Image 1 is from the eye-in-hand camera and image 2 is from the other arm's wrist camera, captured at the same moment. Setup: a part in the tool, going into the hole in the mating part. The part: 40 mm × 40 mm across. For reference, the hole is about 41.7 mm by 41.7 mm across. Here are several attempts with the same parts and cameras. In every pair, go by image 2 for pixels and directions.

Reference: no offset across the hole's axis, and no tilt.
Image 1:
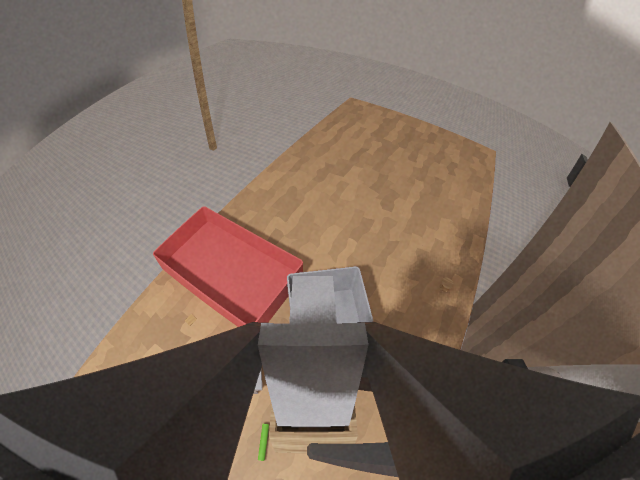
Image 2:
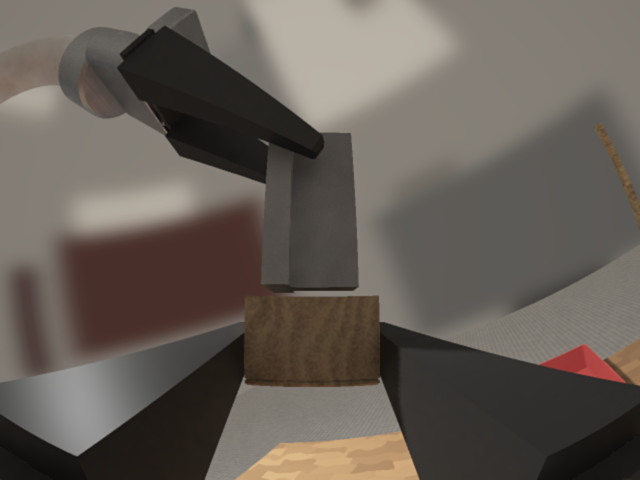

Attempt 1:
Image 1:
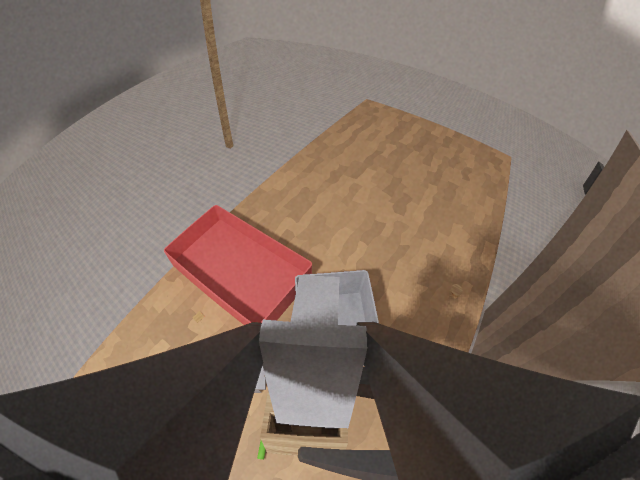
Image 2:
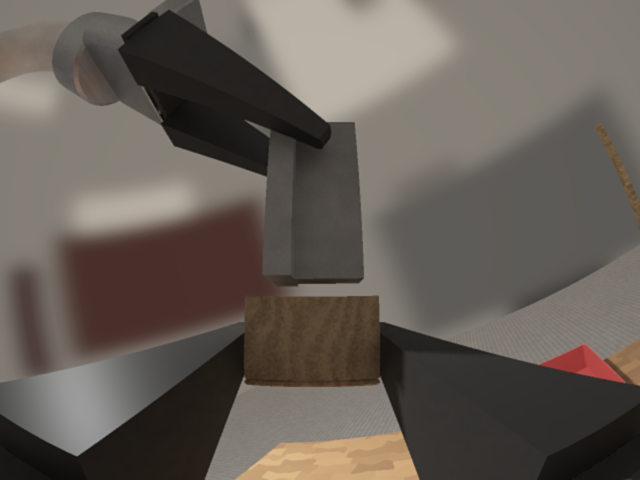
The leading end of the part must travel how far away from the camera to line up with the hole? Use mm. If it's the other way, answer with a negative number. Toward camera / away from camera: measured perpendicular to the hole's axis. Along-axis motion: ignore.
5.1
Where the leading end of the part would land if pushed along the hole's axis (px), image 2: (316, 299)
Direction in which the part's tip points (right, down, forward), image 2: [0.00, 0.97, -0.26]

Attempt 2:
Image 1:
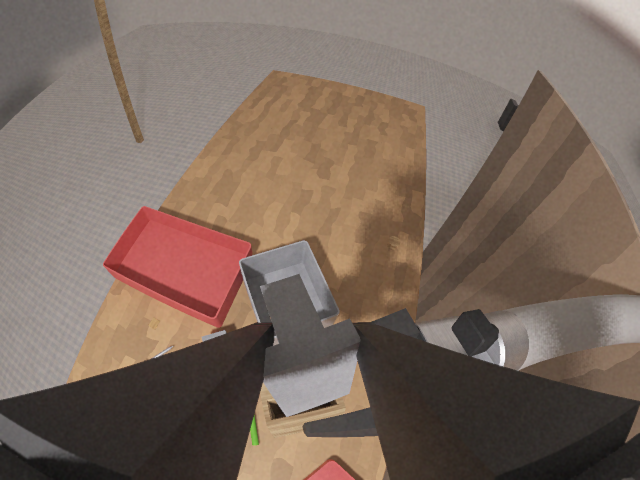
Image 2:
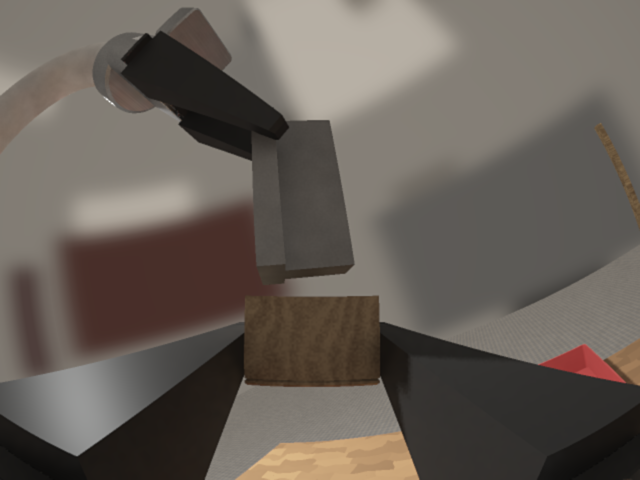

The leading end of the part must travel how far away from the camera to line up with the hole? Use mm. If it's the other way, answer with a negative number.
6.1
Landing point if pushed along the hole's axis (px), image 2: (305, 299)
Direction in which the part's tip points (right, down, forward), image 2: [0.11, 0.95, -0.31]
